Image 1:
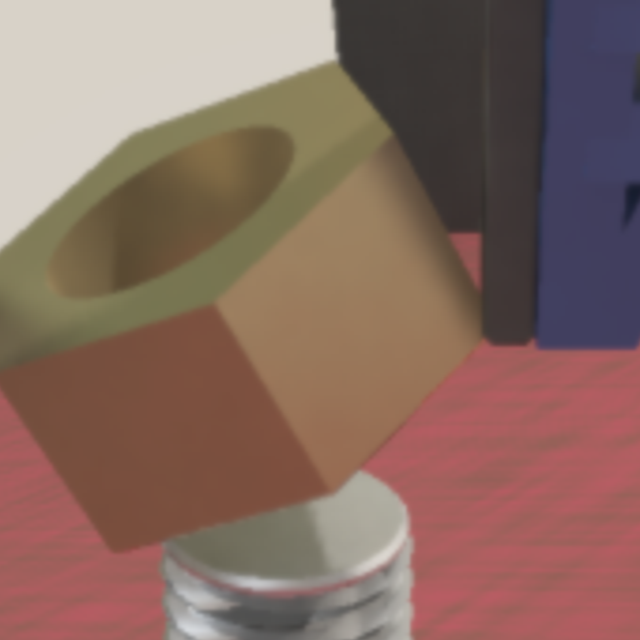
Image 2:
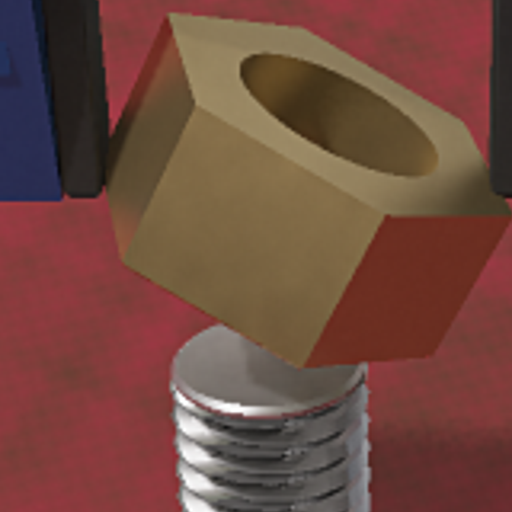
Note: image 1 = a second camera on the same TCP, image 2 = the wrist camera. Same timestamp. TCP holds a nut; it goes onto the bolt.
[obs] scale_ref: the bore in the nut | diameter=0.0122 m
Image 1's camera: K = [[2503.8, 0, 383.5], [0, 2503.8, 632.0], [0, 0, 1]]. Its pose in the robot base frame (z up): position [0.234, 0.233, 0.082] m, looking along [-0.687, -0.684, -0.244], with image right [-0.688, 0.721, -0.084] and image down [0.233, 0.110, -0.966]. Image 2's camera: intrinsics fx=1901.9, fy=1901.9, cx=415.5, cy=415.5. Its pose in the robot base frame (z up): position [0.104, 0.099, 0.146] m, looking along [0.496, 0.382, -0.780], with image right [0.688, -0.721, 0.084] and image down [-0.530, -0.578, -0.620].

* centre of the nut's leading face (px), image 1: (281, 395)
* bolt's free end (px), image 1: (285, 516)
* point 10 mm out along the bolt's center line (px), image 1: (279, 322)
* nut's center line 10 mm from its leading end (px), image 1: (171, 214)
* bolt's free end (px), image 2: (268, 359)
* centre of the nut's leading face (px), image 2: (263, 263)
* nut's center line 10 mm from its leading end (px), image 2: (339, 116)
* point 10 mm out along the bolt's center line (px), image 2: (261, 205)
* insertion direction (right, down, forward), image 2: [0.00, 0.85, 0.52]
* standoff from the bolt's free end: 6 mm
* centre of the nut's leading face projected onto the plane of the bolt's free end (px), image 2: (268, 359)
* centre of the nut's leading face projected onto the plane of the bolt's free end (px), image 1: (285, 516)

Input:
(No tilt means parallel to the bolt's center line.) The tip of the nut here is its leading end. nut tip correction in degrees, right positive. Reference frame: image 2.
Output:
27

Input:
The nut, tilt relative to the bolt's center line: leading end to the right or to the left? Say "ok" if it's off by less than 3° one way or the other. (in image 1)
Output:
right

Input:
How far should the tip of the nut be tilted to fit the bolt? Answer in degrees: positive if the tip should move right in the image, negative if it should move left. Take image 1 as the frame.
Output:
-27°

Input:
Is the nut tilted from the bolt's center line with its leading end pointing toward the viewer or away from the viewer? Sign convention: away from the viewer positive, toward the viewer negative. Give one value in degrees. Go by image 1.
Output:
0
